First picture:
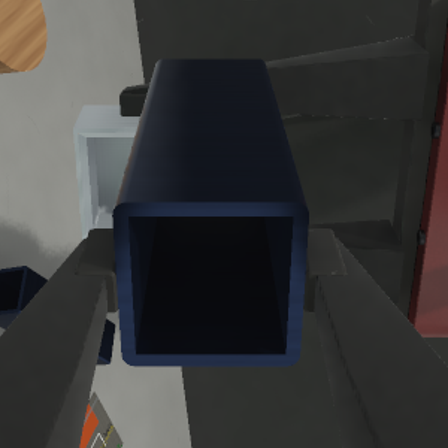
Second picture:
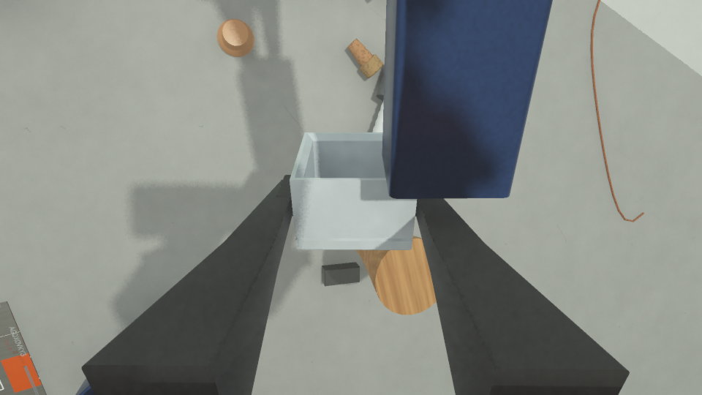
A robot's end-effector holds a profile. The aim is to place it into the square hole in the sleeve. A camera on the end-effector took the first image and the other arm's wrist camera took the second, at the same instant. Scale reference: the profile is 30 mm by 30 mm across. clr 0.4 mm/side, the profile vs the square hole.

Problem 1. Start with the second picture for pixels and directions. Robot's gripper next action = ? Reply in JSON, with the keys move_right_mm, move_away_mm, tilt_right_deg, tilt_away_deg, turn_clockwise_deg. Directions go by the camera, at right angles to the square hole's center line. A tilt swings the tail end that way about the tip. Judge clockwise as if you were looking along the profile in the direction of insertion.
{"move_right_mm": -25.8, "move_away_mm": 17.5, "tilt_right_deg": 1, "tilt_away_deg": -2, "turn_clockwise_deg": 0}

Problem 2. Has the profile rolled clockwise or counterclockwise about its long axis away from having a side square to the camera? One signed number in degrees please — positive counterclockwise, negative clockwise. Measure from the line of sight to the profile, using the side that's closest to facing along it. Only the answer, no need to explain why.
+14
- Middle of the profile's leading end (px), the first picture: x=210, y=113
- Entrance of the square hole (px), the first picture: x=141, y=189
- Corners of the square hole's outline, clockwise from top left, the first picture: x=85, y=139, x=193, y=138, x=194, y=236, x=93, y=237
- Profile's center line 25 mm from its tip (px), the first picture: x=210, y=141
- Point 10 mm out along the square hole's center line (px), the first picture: x=140, y=202
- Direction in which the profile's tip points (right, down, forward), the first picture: [0.00, -0.46, 0.89]
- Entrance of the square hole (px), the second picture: x=354, y=153
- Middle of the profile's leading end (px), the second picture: x=438, y=172
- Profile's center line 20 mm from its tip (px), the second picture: x=446, y=100
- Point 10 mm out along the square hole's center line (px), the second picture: x=354, y=124
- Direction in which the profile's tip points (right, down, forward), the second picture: [0.02, 0.87, 0.48]
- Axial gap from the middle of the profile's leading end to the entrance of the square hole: 3.5 mm
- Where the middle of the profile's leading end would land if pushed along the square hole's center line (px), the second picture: x=437, y=183
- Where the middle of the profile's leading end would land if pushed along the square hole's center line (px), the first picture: x=210, y=110

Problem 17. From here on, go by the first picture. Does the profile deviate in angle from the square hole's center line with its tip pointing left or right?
Right
